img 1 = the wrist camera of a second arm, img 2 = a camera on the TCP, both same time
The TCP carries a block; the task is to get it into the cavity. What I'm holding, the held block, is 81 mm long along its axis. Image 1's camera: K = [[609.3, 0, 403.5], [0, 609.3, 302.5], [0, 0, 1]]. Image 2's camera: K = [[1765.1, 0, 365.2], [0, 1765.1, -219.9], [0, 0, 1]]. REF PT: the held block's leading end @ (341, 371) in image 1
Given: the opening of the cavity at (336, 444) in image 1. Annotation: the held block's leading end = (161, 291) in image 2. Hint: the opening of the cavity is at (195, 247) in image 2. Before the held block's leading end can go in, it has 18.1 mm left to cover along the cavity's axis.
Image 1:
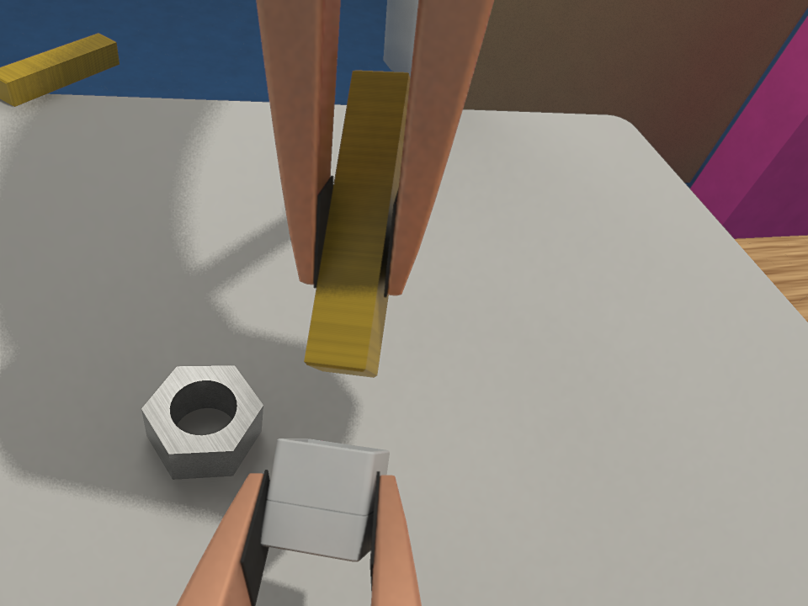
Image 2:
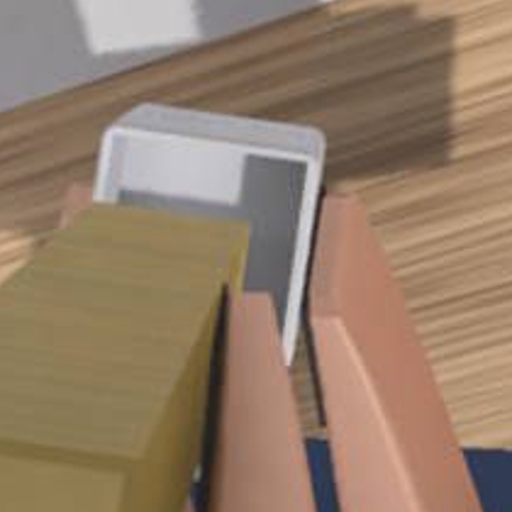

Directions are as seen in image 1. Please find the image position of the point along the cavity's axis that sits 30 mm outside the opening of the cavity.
(354, 327)

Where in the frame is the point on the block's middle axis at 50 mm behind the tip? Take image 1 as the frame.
(369, 188)

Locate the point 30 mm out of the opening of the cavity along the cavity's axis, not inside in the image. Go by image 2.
(161, 303)

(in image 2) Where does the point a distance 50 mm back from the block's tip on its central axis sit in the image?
(72, 431)

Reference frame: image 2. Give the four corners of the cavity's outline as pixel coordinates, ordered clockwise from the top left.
(113, 133), (308, 162), (279, 363), (82, 333)

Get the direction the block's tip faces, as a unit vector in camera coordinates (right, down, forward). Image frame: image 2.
[0.01, 0.09, 1.00]

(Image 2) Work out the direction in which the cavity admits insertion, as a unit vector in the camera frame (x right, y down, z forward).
[0.01, 0.09, 1.00]

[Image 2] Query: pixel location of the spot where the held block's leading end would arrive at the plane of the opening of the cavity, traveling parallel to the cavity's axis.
(181, 258)

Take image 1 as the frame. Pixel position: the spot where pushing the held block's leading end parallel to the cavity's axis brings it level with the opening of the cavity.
(330, 444)

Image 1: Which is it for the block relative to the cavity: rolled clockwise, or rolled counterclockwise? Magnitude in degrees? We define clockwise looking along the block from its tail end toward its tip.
0°

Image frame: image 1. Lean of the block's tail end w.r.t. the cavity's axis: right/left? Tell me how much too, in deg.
0°

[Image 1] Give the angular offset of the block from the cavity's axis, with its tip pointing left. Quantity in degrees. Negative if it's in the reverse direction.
0

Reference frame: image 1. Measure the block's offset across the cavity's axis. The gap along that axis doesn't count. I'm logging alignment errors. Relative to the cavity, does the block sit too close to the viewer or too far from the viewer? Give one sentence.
It sits too close to the viewer.

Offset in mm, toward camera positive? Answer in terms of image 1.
1.0 mm

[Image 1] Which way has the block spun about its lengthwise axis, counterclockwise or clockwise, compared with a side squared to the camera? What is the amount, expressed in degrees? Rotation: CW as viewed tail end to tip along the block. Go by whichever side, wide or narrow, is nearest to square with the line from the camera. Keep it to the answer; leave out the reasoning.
Clockwise, 14°

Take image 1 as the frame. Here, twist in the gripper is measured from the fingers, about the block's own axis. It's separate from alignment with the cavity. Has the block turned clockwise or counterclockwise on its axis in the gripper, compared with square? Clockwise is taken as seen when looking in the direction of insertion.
Clockwise

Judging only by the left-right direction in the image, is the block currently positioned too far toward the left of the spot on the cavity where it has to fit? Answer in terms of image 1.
Yes

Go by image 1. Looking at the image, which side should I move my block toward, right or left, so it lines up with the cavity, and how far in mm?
Right, 1.6 mm
